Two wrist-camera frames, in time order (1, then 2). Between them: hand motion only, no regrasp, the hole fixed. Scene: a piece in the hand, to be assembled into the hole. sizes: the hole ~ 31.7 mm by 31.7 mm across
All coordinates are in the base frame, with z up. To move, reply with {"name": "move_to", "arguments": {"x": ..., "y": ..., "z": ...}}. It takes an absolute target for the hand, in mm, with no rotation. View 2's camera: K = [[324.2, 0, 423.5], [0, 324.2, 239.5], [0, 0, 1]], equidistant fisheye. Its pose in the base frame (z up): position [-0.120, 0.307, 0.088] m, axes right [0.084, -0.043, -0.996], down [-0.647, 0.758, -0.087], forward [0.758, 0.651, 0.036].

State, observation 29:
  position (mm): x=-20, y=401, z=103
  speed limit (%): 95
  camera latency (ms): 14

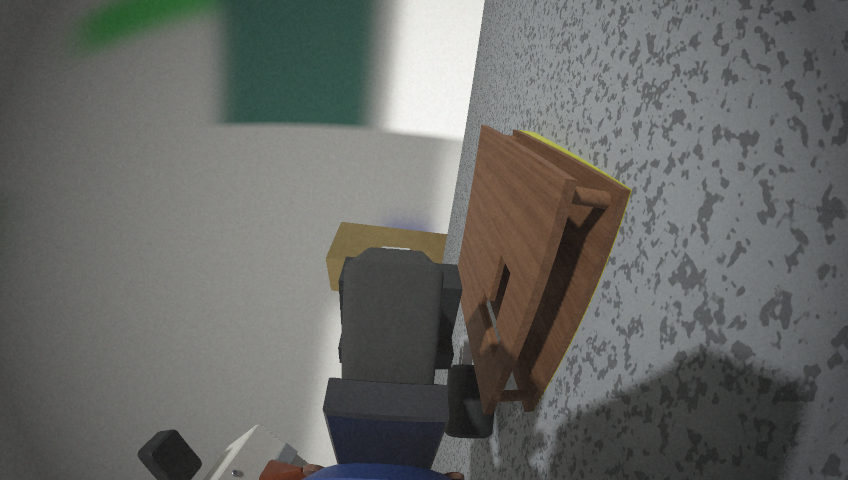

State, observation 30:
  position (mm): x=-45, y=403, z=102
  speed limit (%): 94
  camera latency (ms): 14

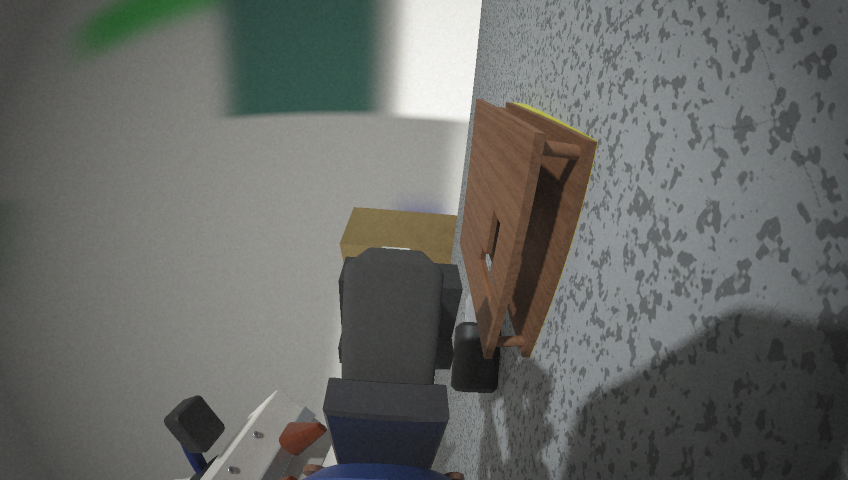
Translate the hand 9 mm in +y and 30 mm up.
{"name": "move_to", "arguments": {"x": -45, "y": 412, "z": 132}}

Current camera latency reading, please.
14 ms

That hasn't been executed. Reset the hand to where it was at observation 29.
{"name": "move_to", "arguments": {"x": -20, "y": 401, "z": 103}}
